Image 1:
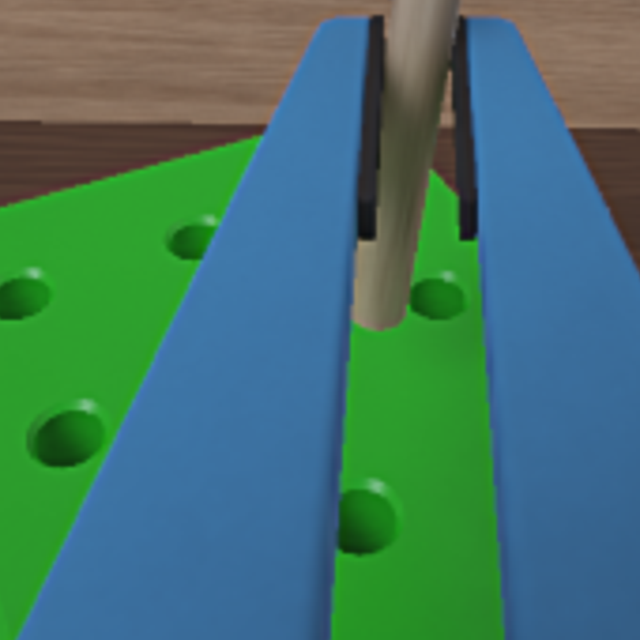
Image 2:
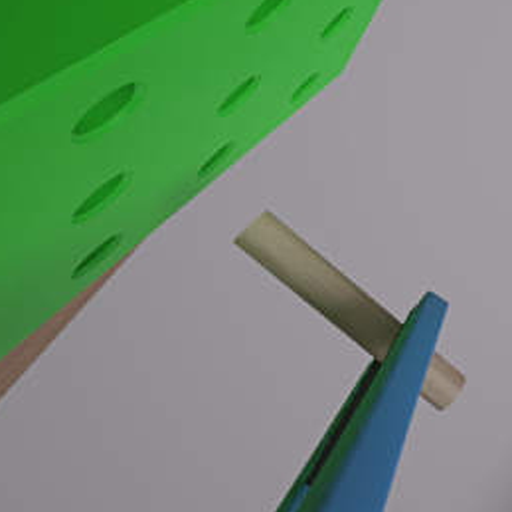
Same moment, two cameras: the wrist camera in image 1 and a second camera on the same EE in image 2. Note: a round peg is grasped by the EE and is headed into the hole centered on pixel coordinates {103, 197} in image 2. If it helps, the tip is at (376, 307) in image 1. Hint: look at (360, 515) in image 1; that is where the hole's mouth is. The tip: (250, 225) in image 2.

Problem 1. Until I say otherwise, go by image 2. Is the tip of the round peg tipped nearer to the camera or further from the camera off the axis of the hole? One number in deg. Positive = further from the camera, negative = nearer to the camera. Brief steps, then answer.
If it were straight, the round peg would be seen about 83° from end-on
It's seen about 86° from end-on
Its rear end leans 86 - 83 = 3° further from the camera, so its tip points nearer to the camera
=> -3
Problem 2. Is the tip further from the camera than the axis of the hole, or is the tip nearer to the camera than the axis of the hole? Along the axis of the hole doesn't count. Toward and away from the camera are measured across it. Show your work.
Image 2: tip at (250, 225), hole at (103, 197)
Image 1: tip at (376, 307), hole at (360, 515)
Let g be the gap along the axis, d the offset away from image 2's camera, and s the offset downward in image 2
s ≈ -7.2 mm
In image 2 it looks 15.5 mm out along the axis: 0.96 g + 0.26 d + 0.01 s = 15.5
In image 1 it looks 0.3 mm across the axis (right is positive): 0.64 d + 0.77 s = 0.3
Solving: g = 13.7 mm, d = 9.1 mm
=> further
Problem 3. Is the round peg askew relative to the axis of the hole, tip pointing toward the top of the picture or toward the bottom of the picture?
up
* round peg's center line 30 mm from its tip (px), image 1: (419, 43)
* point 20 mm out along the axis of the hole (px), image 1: (370, 345)
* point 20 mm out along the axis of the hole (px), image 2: (243, 295)
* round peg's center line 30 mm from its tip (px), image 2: (407, 356)
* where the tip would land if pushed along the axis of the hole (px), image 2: (167, 166)
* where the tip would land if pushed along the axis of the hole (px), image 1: (369, 414)
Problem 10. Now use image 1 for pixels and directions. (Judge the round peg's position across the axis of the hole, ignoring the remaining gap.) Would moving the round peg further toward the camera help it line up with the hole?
Yes
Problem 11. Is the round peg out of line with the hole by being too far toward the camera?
No
